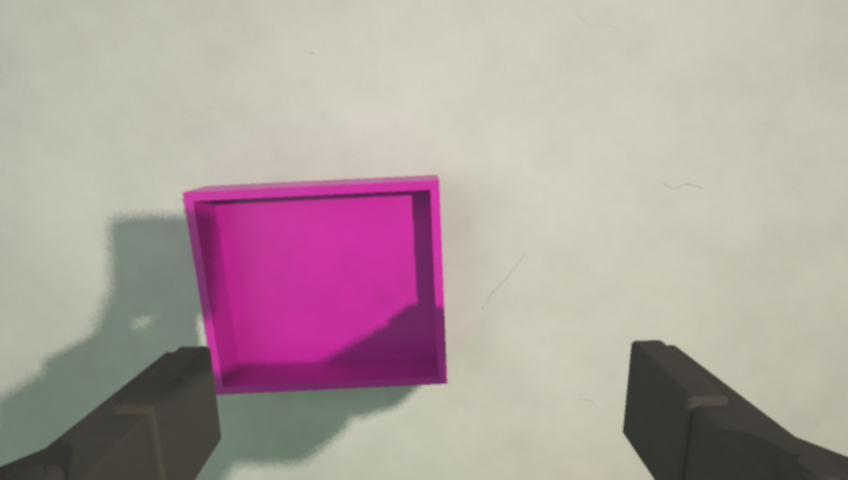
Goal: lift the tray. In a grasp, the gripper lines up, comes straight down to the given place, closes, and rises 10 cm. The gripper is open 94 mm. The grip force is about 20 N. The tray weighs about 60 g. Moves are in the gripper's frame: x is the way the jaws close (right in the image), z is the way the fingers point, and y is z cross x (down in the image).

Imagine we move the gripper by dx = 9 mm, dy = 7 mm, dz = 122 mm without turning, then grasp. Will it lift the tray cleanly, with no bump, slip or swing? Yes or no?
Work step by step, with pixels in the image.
Open fingertips: (342, 269) and (536, 267)
Their height above the table: 9 mm
Way in: clear.
The fingers overlap it by 15 mm from their tips.
Width at the pads: 4 mm
Once gripped, the pads press on it head-on.
Weight: about 60 g
Center of mass: (328, 281), 54 mm horizontally from the middle of where it's gripped
The pads can hold that.
Answer: Yes
